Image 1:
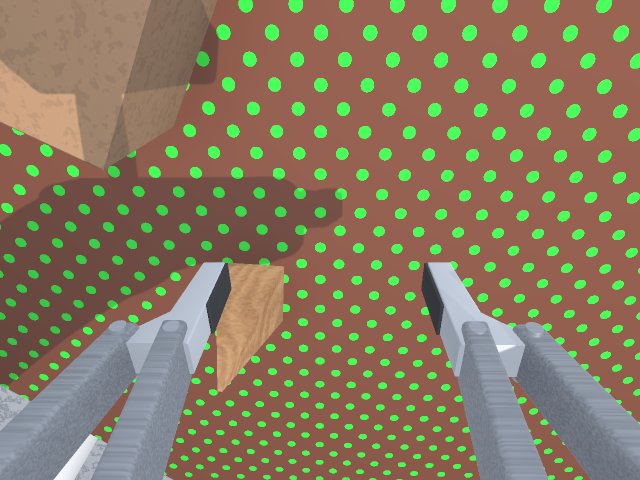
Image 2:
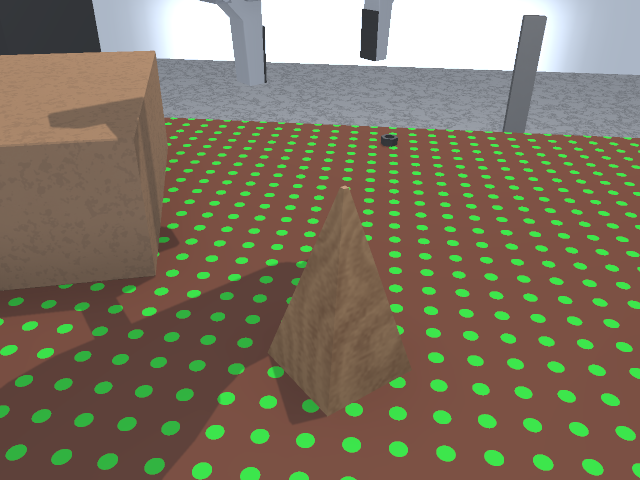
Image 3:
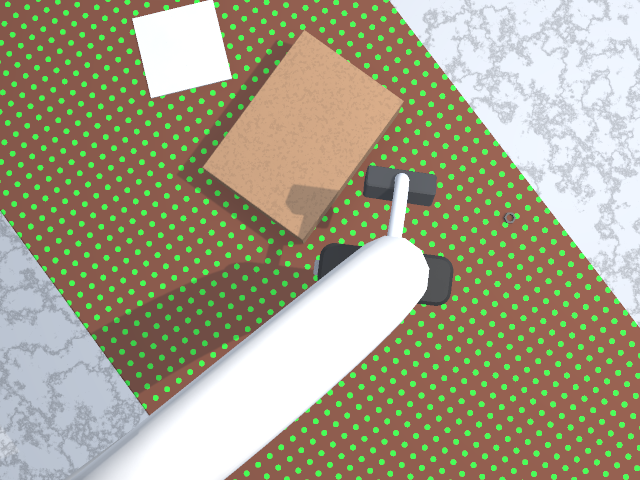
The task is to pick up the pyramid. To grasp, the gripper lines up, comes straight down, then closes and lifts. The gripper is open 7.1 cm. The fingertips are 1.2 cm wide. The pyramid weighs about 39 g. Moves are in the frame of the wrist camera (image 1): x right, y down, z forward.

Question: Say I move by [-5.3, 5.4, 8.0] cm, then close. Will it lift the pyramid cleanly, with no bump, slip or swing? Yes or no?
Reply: Yes

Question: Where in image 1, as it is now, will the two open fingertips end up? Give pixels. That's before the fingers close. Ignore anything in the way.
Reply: [169, 357] and [293, 358]

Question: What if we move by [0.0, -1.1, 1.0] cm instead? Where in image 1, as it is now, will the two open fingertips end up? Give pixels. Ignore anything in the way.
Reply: [235, 244] and [416, 244]
